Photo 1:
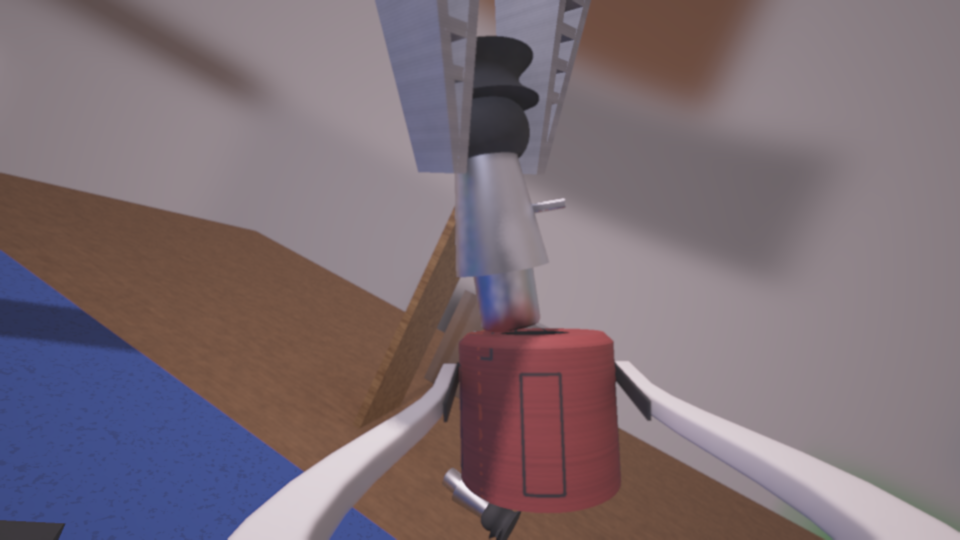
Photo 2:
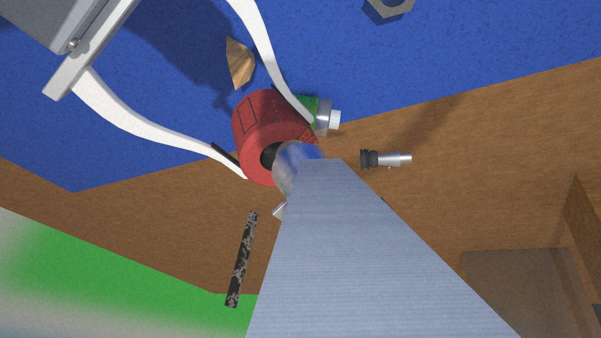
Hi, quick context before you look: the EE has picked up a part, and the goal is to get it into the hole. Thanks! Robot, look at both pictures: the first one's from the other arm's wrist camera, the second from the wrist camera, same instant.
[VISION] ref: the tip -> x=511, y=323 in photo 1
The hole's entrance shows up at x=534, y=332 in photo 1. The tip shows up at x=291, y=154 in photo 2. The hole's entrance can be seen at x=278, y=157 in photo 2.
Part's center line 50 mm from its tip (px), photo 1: x=482, y=141
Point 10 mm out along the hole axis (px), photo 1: x=533, y=295
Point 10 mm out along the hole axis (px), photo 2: x=282, y=169
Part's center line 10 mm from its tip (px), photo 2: x=296, y=163
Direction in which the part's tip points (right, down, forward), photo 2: [-0.26, -0.47, 0.84]
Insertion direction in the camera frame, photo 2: [-0.28, -0.64, 0.72]
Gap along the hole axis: 2 mm
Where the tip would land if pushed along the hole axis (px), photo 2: x=290, y=151
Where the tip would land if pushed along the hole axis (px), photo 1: x=511, y=332

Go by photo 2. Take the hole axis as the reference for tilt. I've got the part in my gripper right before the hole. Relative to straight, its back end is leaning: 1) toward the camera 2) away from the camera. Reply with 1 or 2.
1

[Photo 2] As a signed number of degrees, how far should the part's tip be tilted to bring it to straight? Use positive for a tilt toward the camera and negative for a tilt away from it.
+12°

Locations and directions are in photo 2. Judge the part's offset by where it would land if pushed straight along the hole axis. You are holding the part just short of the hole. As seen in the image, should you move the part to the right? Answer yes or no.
No

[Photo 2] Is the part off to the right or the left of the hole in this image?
The right

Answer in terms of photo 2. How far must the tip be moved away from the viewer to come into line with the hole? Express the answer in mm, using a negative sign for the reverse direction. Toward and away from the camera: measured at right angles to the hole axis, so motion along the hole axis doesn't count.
0
